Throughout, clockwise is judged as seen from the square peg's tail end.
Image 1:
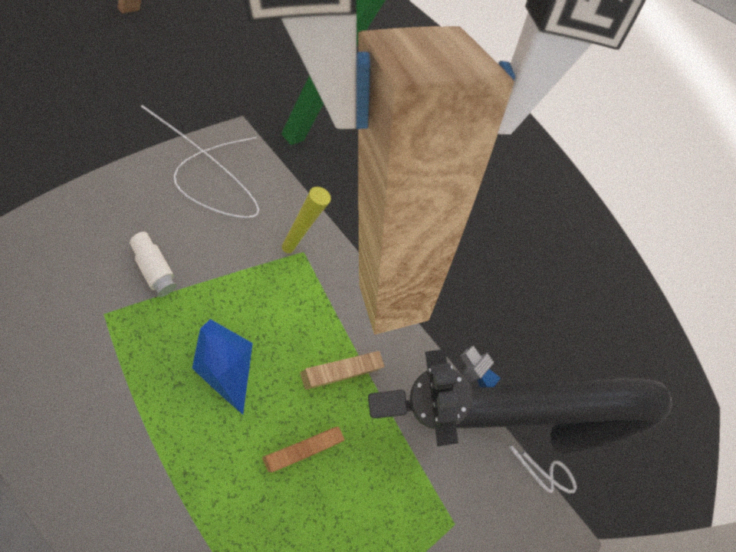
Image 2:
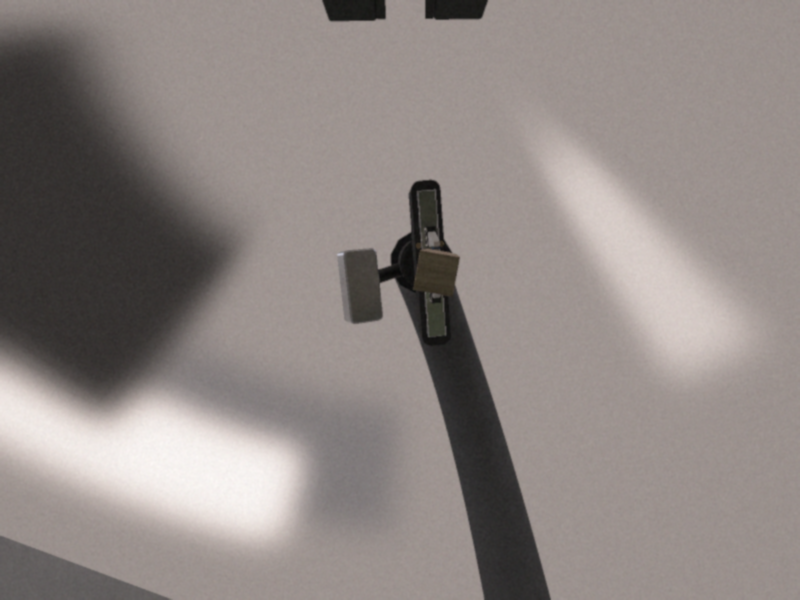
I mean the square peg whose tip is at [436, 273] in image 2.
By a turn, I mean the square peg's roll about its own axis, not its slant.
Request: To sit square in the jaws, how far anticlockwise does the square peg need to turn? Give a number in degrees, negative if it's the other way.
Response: -14.3
